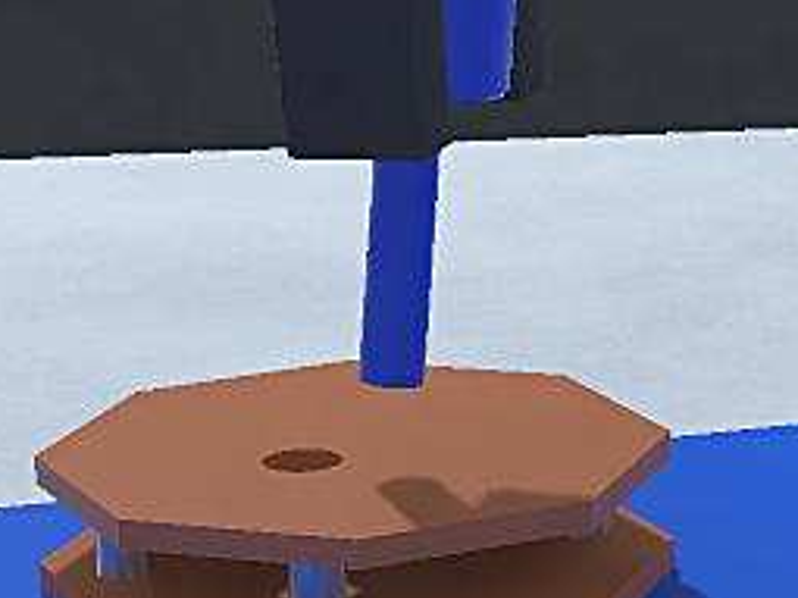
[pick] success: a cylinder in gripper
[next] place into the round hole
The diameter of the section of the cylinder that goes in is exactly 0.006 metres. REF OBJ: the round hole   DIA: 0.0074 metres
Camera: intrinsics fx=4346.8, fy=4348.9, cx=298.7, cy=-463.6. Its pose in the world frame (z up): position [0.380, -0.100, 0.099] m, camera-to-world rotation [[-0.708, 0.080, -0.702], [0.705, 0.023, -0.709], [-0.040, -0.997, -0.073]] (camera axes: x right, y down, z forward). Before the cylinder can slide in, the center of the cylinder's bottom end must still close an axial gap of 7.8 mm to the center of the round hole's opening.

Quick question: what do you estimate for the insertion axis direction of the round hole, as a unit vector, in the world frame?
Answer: [0.00, 0.00, -1.00]
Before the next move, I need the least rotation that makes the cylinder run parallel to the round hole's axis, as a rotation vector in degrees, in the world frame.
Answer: [3, 5, 0]
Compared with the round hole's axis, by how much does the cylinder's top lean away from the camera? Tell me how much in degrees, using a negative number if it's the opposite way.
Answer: 1.4
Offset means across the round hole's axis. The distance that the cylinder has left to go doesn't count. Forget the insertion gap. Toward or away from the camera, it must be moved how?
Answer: Away from the camera
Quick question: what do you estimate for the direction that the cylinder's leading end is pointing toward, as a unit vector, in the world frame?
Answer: [0.09, -0.06, -0.99]
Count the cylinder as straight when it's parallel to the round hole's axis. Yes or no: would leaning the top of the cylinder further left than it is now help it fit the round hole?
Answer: yes
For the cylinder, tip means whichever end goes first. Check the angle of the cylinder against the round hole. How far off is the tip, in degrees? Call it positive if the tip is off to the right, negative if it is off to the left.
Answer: -6.2°
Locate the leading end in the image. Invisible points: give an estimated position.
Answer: (391, 380)
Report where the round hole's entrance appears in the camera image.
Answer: (302, 460)
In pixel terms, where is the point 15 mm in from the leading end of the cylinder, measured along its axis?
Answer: (402, 215)
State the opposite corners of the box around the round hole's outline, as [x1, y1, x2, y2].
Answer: [262, 448, 342, 472]
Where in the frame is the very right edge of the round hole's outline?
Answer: (342, 458)
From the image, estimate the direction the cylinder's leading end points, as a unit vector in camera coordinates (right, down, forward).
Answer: [-0.07, 1.00, 0.05]
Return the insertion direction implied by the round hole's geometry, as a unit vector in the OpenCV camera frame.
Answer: [0.04, 1.00, 0.07]
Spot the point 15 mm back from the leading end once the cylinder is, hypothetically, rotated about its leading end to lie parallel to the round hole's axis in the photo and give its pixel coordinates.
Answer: (384, 215)
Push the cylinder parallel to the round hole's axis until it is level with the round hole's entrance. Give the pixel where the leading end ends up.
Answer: (394, 466)
